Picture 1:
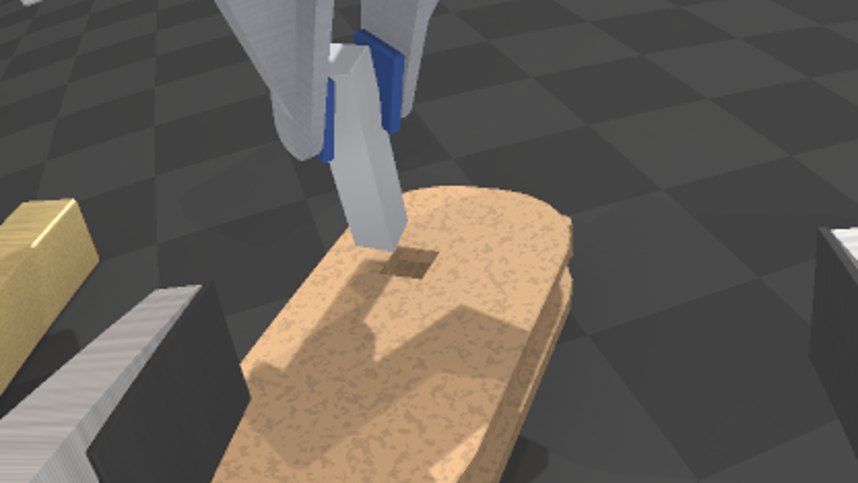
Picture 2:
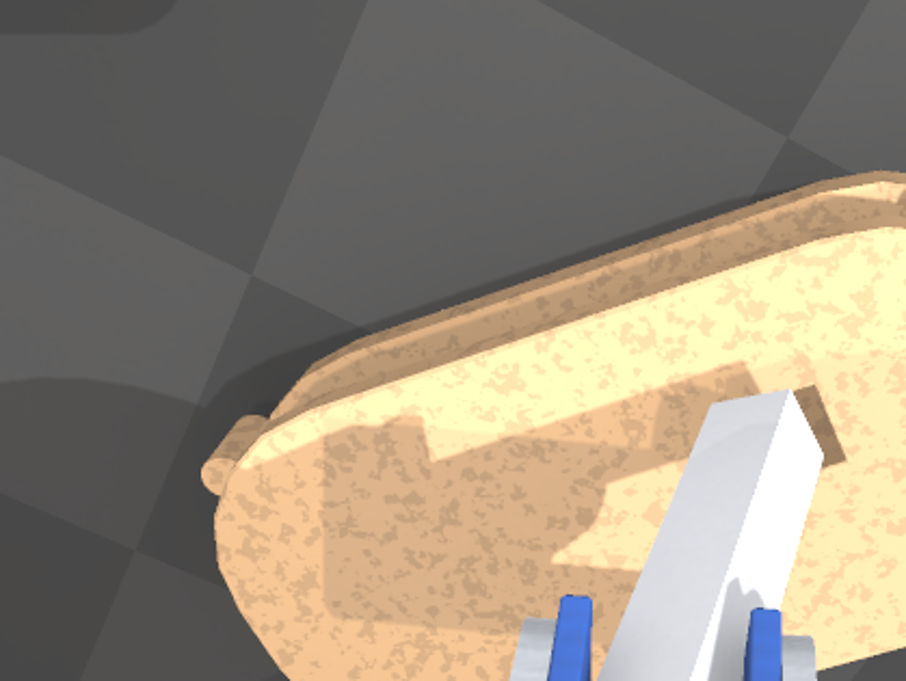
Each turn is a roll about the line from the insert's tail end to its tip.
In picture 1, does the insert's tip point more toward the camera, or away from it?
Away

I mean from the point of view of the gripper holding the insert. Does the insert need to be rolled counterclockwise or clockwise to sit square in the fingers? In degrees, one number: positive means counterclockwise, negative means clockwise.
-29

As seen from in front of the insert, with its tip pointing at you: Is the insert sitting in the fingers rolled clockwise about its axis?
Yes

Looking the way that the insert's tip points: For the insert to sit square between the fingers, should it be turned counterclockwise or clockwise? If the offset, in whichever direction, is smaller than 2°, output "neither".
Clockwise
